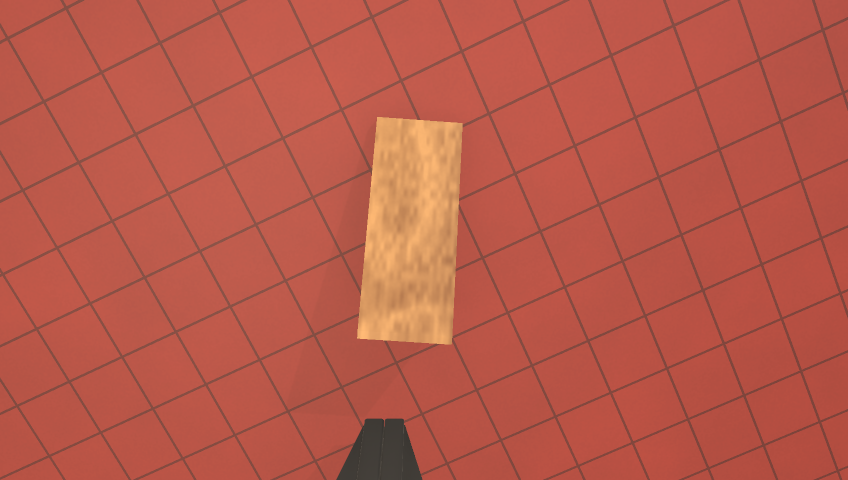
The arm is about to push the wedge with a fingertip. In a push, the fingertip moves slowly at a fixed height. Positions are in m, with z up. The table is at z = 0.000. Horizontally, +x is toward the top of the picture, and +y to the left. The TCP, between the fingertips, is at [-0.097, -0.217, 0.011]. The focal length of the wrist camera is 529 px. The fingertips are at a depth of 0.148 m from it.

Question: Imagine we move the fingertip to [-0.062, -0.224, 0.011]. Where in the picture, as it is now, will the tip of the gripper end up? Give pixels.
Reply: [406, 311]

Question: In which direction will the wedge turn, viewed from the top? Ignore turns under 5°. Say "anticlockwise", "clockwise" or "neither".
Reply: neither
